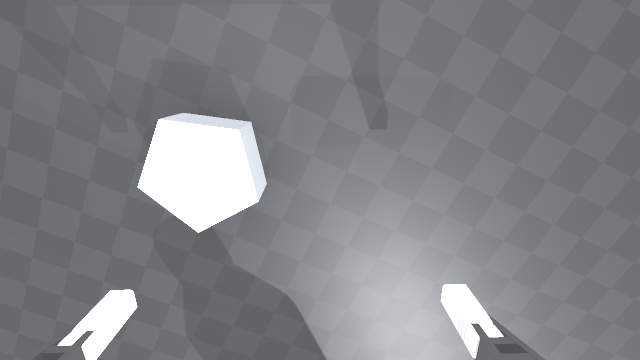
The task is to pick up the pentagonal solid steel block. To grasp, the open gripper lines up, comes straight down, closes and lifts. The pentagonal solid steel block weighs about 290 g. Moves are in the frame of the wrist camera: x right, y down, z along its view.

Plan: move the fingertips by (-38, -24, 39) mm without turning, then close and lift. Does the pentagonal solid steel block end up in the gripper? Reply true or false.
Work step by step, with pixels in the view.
Open fingertips: (106, 216) and (329, 212)
Their height above the table: 8 mm
Way in: clear.
The fingers overlap it by 15 mm from their tips.
They meet a corner or a slope.
That's too steep for friction to hold.
Answer: false

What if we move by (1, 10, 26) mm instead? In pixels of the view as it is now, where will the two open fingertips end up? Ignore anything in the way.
(175, 297) and (420, 293)

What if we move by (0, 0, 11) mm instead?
(154, 287) and (430, 282)

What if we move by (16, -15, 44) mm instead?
(221, 232) and (436, 229)
